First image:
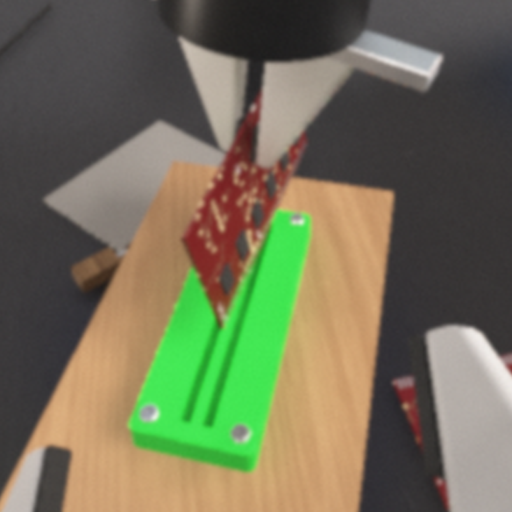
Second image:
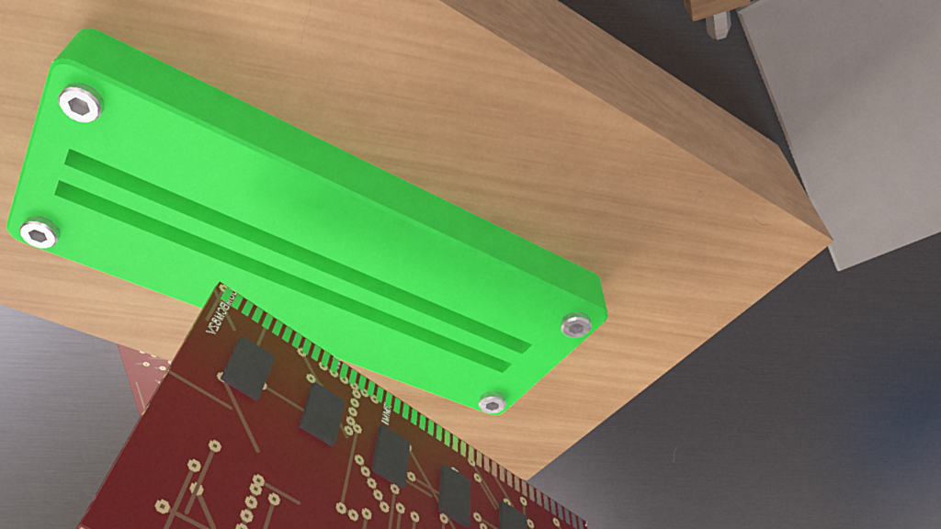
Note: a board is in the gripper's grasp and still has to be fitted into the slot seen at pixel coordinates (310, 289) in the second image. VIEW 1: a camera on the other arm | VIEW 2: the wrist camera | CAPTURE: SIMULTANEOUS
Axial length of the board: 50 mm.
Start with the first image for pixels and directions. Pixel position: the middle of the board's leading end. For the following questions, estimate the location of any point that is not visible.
(267, 226)

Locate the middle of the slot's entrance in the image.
(242, 310)

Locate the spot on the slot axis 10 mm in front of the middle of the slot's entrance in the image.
(242, 292)

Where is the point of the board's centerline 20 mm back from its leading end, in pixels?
(257, 191)

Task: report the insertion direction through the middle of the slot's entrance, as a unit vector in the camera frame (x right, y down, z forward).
[0.02, 0.83, 0.56]

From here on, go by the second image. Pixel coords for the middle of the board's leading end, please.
(420, 416)

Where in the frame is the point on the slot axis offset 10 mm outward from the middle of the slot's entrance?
(302, 329)

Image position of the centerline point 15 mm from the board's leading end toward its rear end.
(414, 477)

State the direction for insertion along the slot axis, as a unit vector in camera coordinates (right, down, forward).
[-0.02, -0.68, 0.73]

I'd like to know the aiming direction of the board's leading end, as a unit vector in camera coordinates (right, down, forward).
[0.01, -0.52, 0.86]

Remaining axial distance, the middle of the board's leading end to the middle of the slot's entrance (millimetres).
16.8 mm

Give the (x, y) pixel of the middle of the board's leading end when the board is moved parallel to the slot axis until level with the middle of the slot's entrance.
(422, 347)

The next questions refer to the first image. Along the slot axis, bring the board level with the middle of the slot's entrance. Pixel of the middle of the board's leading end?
(268, 257)

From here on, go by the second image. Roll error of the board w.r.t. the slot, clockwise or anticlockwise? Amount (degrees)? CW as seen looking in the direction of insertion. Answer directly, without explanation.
9° clockwise

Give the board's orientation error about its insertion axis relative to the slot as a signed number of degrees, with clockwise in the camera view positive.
9°

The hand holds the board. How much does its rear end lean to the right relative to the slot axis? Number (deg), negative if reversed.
-4

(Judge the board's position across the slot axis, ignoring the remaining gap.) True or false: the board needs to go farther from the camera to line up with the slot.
False

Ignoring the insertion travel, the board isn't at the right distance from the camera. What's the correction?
Bring it closer to the camera.

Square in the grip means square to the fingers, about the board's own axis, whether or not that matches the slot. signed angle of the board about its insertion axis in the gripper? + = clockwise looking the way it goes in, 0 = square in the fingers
-8°

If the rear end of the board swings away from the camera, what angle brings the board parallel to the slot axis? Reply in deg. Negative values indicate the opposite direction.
+11
